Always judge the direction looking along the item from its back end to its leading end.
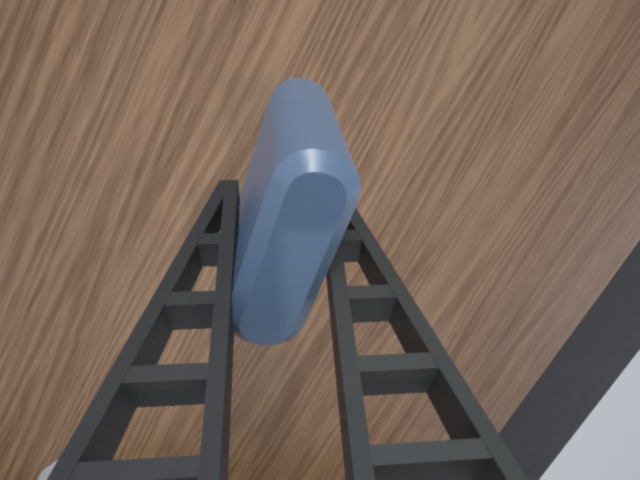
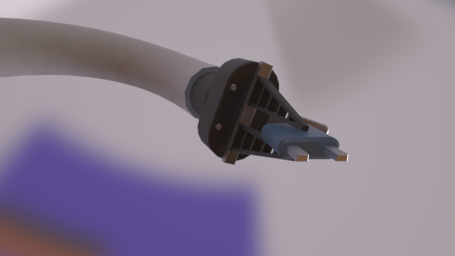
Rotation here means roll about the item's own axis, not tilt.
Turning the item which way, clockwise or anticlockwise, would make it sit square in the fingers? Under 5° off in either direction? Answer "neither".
Anticlockwise
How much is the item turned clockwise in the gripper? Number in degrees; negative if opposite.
18.8
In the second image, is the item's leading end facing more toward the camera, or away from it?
Toward
